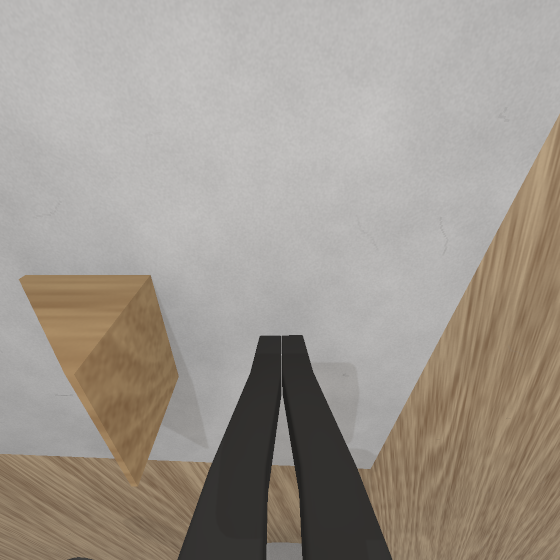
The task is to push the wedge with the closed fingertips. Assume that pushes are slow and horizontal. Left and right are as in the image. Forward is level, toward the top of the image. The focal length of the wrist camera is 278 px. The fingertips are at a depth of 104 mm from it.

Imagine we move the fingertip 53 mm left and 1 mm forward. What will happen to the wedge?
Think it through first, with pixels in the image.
The push goes from (281, 346) to (139, 346).
In the image, it goes mostly left.
The center of mass is at (108, 360). Projected to the push's height, it's at (117, 346).
The push's line passes through the center of mass.
Pushing left, through the center of mass, slides it with almost no turn.
Answer: It slides along with almost no turn.
